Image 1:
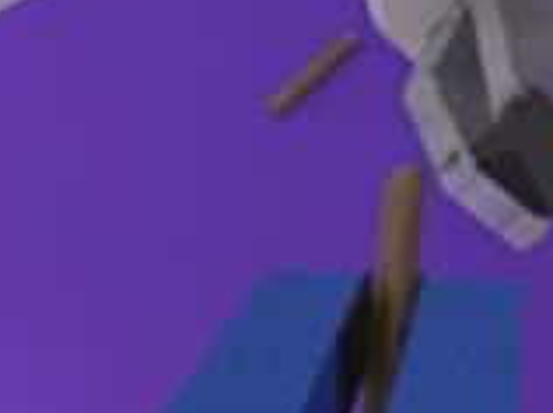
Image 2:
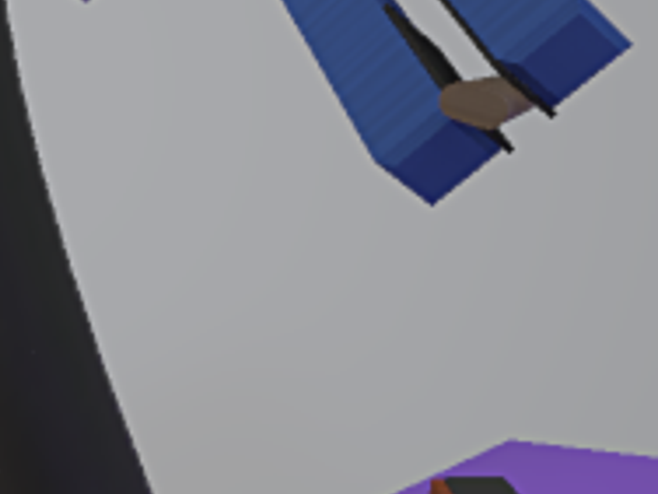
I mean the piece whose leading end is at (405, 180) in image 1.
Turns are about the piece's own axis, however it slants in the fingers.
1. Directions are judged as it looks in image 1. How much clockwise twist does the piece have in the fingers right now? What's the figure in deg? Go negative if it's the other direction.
30

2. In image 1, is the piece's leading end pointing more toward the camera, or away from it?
away

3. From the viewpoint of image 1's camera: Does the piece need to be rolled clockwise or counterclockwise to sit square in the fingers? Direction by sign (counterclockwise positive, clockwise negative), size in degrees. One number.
30
